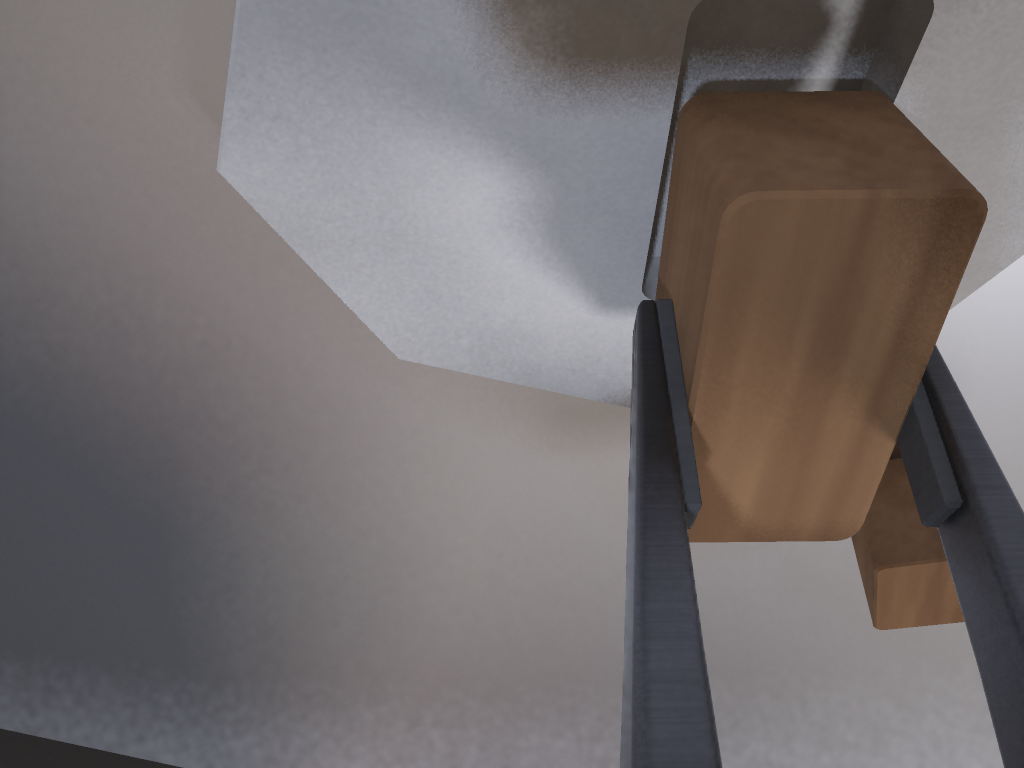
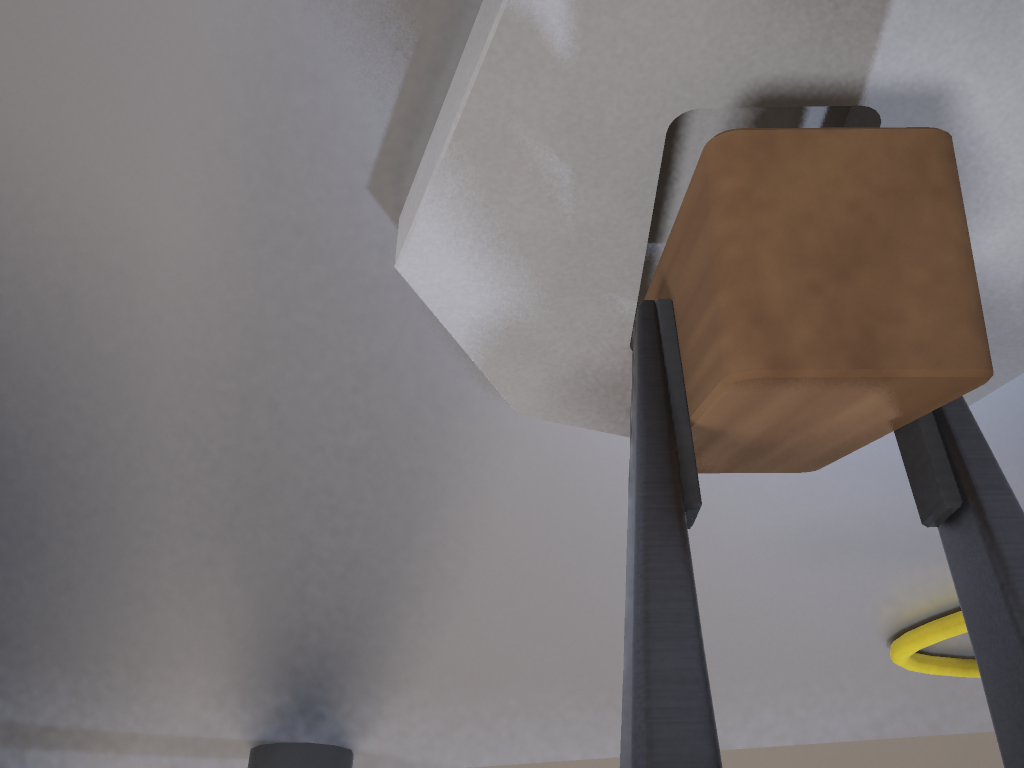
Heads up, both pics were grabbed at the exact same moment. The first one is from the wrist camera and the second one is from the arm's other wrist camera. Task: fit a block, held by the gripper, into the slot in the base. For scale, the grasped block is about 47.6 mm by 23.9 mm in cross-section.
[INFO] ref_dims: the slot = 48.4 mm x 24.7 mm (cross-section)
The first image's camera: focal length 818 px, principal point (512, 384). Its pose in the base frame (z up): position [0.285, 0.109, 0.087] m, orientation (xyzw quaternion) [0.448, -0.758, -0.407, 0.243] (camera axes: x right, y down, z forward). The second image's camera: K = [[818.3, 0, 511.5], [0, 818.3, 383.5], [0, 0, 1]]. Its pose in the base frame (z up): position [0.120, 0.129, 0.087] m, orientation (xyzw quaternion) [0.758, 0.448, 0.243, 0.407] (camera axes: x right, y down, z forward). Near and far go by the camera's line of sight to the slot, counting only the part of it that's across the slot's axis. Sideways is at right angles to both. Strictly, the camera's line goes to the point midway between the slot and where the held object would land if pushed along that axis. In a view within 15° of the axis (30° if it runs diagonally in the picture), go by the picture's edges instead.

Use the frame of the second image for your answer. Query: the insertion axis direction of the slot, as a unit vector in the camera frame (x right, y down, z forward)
[0.00, -0.84, 0.55]
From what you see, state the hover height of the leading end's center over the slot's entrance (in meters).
0.0070 m
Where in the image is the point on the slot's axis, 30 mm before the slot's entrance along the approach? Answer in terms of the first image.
(811, 378)
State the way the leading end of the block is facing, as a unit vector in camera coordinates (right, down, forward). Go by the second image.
[0.00, -0.96, 0.28]
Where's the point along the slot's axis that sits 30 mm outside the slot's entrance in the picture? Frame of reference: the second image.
(774, 444)
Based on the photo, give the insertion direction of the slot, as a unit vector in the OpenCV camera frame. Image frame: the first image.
[0.00, -0.84, 0.55]
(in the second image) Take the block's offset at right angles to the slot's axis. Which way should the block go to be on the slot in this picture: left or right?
left
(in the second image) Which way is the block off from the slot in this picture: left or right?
right
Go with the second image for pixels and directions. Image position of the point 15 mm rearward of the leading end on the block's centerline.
(775, 355)
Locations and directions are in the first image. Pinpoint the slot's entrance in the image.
(761, 175)
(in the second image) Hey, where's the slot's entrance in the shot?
(735, 253)
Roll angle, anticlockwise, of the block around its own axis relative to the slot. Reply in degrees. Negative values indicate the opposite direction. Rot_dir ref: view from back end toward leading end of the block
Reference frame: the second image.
-0.7
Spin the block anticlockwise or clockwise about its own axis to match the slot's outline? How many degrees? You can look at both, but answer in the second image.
anticlockwise, 0.7°
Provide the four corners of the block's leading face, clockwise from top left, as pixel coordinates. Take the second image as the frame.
(714, 128), (954, 126), (795, 308), (642, 309)
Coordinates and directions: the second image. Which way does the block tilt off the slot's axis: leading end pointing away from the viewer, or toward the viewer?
toward
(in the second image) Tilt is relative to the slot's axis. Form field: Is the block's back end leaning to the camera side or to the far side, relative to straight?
The back end leans 15.8° to the far side.
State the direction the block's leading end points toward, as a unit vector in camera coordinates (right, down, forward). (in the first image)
[-0.01, -0.64, 0.77]
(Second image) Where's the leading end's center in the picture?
(763, 238)
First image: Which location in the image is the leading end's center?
(750, 274)
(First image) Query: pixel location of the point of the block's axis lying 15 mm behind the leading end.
(780, 344)
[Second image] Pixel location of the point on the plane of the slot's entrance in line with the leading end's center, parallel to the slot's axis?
(754, 198)
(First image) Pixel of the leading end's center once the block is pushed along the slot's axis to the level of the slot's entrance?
(741, 234)
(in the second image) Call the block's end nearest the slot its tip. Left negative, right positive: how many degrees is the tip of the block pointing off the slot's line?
6.2°
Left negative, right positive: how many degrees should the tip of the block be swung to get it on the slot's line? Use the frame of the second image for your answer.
-6.2°
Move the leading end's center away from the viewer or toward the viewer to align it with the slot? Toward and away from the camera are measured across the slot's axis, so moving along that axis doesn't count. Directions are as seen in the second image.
away
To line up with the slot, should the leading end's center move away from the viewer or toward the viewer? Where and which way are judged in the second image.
away
